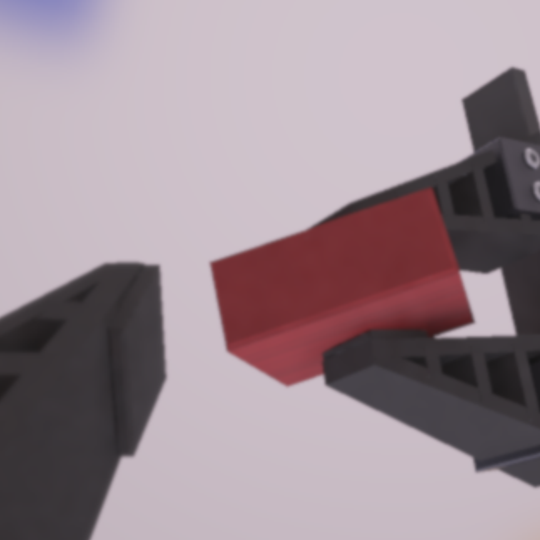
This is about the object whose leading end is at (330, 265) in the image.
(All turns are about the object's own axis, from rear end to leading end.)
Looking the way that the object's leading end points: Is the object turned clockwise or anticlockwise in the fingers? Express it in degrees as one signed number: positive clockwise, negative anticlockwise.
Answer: 7
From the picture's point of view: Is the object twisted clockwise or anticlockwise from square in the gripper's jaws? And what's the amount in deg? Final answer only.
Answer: 7 deg anticlockwise
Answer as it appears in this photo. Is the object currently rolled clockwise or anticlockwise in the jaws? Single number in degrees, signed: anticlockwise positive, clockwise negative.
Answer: 7
